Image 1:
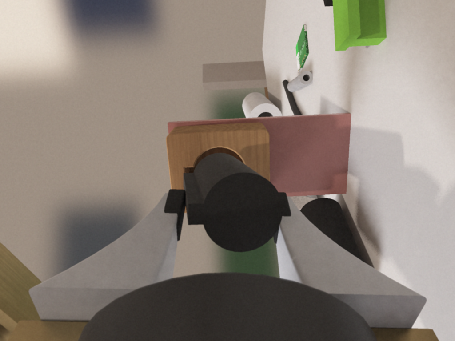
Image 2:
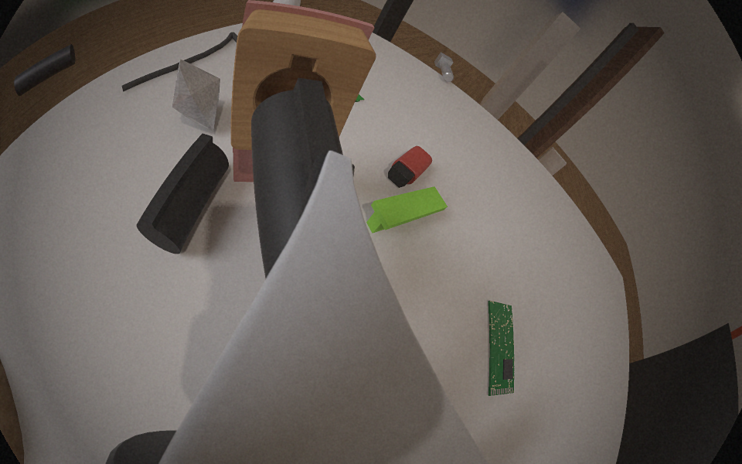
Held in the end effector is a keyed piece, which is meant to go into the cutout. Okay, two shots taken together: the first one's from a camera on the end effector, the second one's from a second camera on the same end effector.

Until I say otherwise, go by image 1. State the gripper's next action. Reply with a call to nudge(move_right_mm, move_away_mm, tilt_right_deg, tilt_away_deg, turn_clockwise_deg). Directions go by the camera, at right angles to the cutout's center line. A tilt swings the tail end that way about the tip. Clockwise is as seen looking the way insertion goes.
nudge(-0.1, -0.1, -8, 8, -5)

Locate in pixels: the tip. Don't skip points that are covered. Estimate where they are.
(219, 179)

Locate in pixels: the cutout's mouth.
(219, 173)

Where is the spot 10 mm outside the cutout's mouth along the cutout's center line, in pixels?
(219, 179)

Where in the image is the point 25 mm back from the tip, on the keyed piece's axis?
(228, 192)

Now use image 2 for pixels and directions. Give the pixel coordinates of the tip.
(292, 119)

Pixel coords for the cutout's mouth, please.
(293, 102)

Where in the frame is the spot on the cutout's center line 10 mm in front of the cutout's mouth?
(292, 120)

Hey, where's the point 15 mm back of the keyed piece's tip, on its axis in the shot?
(297, 160)

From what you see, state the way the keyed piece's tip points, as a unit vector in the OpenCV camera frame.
[-0.23, -0.95, 0.23]

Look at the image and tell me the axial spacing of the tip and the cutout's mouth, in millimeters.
9.4

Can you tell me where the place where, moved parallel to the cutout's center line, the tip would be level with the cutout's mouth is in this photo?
(292, 102)

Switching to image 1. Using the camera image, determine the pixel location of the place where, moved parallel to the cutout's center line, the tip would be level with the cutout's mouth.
(219, 173)
